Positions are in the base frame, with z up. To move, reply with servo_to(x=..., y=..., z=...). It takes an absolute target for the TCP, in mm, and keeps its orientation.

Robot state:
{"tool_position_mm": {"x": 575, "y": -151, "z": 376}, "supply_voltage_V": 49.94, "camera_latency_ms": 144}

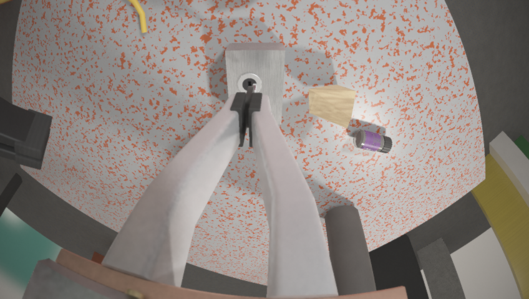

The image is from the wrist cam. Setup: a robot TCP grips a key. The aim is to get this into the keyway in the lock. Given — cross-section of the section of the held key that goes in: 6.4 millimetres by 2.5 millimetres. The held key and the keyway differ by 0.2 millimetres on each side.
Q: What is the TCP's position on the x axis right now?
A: 575 mm
